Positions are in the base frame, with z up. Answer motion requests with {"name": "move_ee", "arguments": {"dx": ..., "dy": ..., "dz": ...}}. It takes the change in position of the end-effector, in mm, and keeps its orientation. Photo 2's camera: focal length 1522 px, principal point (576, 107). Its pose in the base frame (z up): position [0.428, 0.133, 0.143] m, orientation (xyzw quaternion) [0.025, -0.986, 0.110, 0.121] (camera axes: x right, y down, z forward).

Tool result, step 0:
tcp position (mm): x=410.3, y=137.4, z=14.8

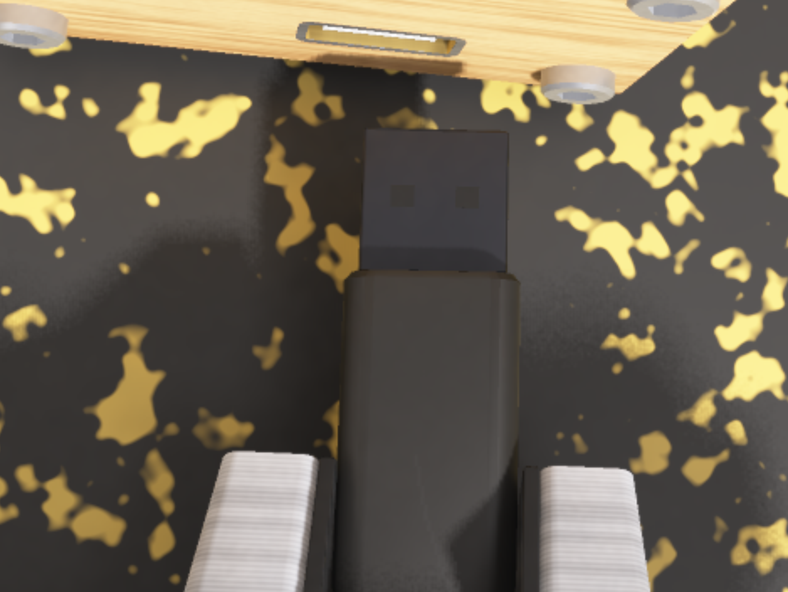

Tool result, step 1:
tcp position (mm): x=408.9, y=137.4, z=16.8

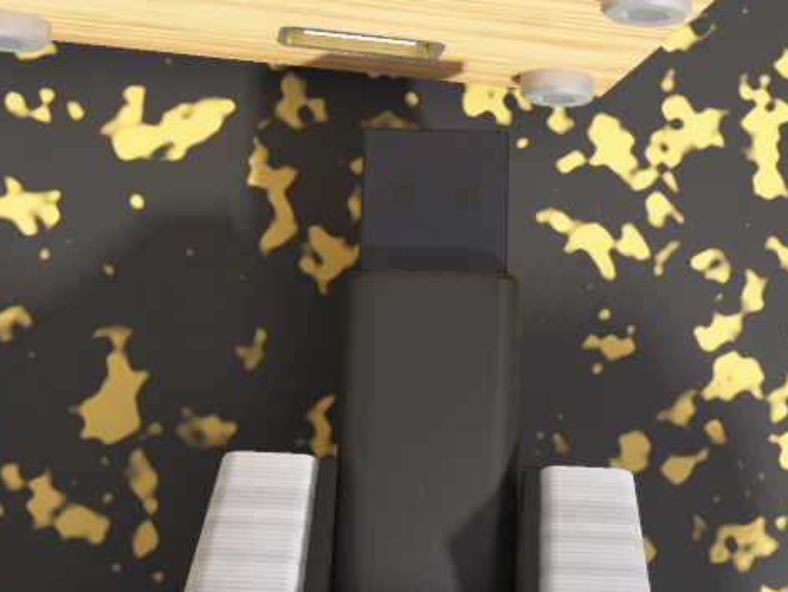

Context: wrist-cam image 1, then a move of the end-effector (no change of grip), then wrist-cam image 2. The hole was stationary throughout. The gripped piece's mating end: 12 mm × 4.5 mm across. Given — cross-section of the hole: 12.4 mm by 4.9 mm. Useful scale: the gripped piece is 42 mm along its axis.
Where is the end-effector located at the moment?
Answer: x=408.9, y=137.4, z=16.8
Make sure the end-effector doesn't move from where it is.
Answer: {"name": "move_ee", "arguments": {"dx": 0.0, "dy": 0.0, "dz": 0.0}}
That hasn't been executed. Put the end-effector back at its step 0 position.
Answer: {"name": "move_ee", "arguments": {"dx": 1.4, "dy": 0.0, "dz": -2.0}}
